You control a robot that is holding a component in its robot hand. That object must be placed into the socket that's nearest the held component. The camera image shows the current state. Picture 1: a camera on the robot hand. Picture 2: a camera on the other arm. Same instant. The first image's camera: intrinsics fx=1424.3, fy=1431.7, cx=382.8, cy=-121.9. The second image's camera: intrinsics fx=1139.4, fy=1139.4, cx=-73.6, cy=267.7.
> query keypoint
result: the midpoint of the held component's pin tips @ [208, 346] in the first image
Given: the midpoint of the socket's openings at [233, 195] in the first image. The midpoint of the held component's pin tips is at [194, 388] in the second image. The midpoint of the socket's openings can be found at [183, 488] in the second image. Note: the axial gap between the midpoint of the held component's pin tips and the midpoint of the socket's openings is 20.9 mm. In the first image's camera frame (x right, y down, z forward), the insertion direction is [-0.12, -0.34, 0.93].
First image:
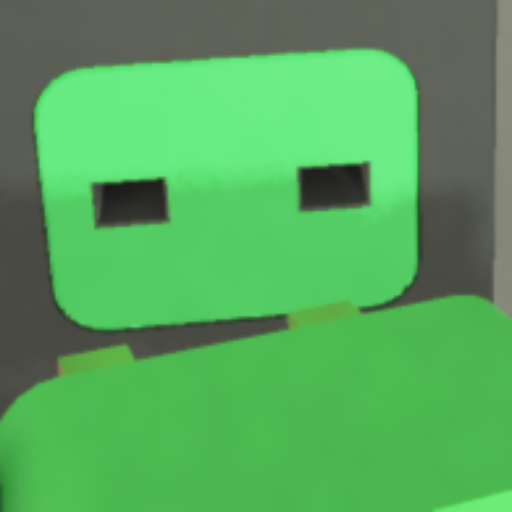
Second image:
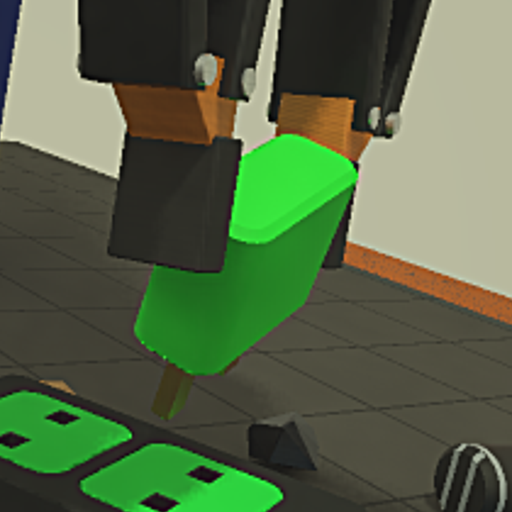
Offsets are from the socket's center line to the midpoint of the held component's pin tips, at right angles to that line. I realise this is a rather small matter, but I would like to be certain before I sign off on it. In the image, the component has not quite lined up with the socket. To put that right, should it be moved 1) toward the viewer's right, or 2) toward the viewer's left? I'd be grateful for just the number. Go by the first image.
1
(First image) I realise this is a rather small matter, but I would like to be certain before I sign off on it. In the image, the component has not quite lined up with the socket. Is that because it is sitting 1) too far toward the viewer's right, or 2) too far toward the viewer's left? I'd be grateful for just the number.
2
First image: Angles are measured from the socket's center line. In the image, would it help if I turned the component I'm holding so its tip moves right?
Yes
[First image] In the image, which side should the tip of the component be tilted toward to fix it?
Right
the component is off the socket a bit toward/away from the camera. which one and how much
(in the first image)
away, 3.3 mm
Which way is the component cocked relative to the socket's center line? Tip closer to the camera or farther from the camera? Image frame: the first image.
farther
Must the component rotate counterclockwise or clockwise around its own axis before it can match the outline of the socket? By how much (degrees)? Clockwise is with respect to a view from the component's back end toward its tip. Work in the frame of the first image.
counterclockwise, 2°
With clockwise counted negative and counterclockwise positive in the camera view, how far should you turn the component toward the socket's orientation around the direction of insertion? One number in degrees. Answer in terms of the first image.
+2°
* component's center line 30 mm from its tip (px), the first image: [310, 499]
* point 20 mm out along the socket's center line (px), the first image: [237, 309]
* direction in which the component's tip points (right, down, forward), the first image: [-0.37, -0.08, 0.92]
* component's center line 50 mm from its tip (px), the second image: [270, 187]
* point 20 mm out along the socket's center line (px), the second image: [201, 400]
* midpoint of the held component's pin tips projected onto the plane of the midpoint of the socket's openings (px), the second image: [175, 478]
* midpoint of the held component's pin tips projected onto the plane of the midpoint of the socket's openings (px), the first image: [208, 222]
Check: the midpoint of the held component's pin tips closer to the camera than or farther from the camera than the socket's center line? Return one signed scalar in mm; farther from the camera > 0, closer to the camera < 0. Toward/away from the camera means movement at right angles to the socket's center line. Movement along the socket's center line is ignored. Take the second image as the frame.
3.9
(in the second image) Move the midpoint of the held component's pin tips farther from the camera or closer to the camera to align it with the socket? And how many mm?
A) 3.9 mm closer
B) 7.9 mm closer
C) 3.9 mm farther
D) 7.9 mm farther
A
